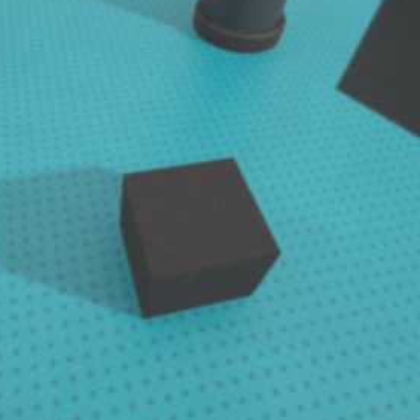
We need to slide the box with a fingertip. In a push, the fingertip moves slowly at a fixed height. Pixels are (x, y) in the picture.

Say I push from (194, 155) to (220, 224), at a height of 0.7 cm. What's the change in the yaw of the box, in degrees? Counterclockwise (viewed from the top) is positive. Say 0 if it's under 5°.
-32
